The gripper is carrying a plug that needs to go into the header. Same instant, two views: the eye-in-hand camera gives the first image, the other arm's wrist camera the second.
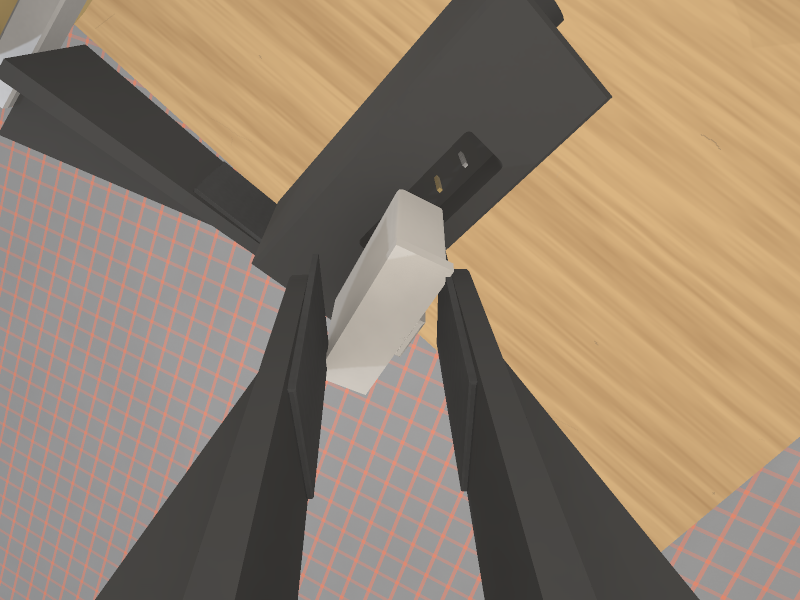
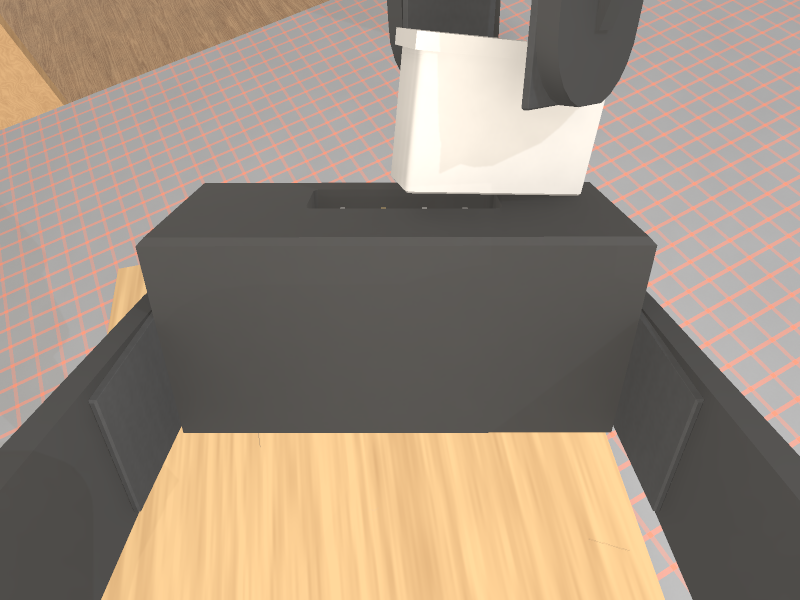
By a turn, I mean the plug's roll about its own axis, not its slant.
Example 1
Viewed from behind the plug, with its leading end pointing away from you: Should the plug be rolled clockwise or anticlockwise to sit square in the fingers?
anticlockwise

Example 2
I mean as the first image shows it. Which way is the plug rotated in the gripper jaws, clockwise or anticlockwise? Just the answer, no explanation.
clockwise

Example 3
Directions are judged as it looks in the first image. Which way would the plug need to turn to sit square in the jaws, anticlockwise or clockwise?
anticlockwise

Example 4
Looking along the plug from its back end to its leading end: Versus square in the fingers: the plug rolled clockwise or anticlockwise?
clockwise
